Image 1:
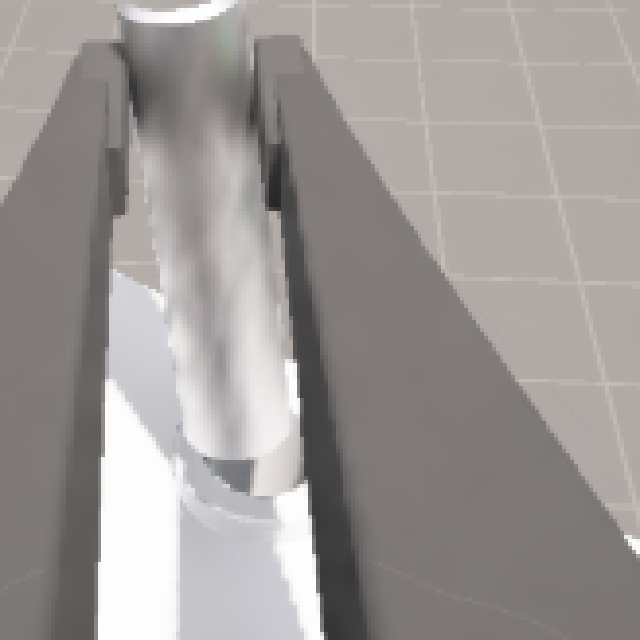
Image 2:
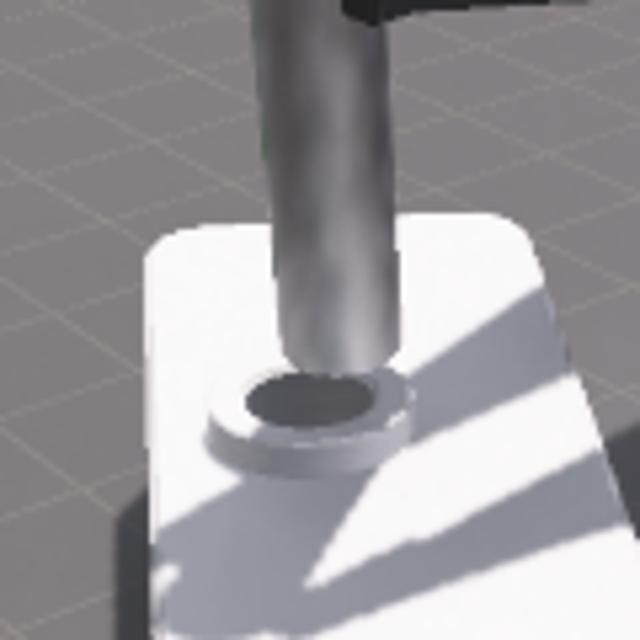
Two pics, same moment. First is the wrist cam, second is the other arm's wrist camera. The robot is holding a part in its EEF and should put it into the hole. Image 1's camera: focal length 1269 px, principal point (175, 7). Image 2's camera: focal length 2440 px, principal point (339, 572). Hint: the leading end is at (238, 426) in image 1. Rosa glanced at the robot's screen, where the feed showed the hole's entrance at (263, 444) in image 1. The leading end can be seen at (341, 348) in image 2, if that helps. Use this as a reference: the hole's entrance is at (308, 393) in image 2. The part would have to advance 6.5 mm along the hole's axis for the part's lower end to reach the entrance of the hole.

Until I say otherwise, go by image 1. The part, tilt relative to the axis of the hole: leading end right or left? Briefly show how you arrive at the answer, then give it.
Leading end at (238, 426)
50 mm back along its center line: (193, 95)
If it were straight, that would be at (235, 120)
The difference has a component of 43.9 px left
At about 8.7 px/mm, that's 43.9 / 8.7 = 5.0 mm
Its rear end leans asin(5.0 / 50) = 6° that way, so its leading end points right
So: Right
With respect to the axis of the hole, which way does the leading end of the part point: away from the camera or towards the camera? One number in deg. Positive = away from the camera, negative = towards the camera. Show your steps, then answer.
If it were straight, the part would be seen about 41° from end-on
It's seen about 48° from end-on
Its rear end leans 48 - 41 = 7° away from the camera, so its leading end points towards the camera
So: -7
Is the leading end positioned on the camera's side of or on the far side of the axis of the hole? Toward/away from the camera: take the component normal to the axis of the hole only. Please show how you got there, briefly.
Image 1: leading end at (238, 426), hole at (263, 444)
Image 2: leading end at (341, 348), hole at (308, 393)
Let g be the gap along the axis, d the offset away from image 1's camera, and s the offset to the right in image 1
s ≈ -3.3 mm
In image 1 it looks 2.2 mm out along the axis: 0.64 g + 0.76 d + 0.01 s = 2.2
In image 2 it looks 5.2 mm out along the axis: 0.89 g - 0.28 d + 0.37 s = 5.2
Solving: g = 6.4 mm, d = -2.5 mm
So: Camera's side
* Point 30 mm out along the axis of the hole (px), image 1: (264, 280)
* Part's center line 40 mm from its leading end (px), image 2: (320, 41)
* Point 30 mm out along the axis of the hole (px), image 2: (299, 157)
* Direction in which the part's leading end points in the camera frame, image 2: [0.06, 0.76, 0.65]
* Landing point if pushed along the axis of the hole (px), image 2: (343, 396)
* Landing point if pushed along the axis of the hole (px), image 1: (239, 459)
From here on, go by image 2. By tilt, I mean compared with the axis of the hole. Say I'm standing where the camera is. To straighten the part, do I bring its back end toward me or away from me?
Away
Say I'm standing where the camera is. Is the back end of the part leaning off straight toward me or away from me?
Toward
